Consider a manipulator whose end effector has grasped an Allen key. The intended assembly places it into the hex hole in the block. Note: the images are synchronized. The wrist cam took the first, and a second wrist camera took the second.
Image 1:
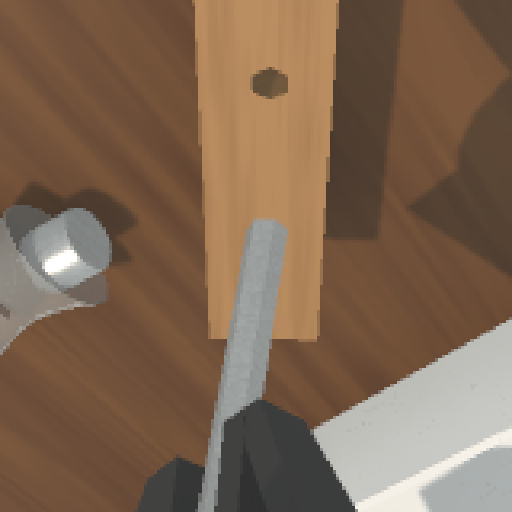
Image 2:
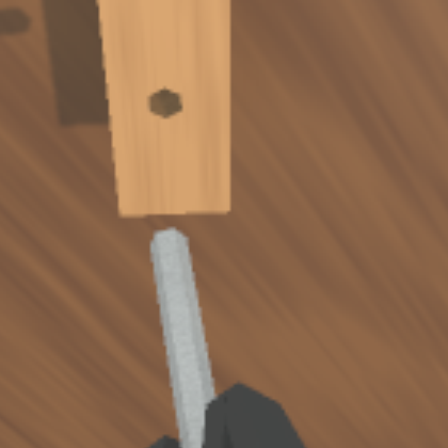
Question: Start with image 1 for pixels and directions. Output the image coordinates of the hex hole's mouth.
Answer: (270, 83)

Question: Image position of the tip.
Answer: (267, 229)

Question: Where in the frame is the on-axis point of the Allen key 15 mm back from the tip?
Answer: (249, 338)

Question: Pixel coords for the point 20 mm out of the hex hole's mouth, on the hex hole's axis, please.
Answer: (266, 208)

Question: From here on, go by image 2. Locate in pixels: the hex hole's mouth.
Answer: (165, 103)

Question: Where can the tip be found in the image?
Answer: (168, 240)

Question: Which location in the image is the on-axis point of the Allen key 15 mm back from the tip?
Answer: (183, 334)

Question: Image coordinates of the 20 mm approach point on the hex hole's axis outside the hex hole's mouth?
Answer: (167, 208)

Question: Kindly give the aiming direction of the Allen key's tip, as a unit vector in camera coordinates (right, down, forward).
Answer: [-0.14, -0.79, 0.59]

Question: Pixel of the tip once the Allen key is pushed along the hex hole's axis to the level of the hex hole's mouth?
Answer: (164, 111)

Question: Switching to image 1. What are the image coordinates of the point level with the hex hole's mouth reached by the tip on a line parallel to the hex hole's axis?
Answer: (271, 75)

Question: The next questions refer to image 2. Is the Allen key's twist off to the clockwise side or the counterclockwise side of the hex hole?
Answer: clockwise

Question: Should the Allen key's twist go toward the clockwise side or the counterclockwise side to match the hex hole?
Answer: counterclockwise

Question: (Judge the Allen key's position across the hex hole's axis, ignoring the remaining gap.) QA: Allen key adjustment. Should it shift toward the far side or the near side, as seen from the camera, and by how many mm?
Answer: Near side, 1.2 mm

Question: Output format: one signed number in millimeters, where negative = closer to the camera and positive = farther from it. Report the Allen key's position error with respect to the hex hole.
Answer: 1.2

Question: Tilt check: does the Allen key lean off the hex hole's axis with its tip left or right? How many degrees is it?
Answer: 6° left

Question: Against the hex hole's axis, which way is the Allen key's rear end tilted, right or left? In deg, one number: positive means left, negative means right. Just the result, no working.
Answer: -6

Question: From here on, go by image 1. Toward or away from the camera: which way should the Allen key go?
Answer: Away from the camera

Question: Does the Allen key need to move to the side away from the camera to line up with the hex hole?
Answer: Yes
